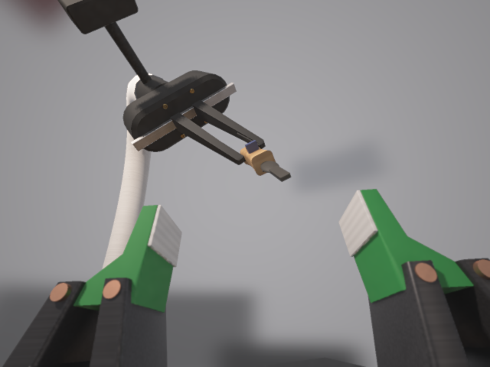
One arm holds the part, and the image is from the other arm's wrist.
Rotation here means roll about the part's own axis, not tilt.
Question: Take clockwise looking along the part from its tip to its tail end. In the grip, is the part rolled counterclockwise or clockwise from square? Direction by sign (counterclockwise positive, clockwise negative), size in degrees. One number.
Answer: -5
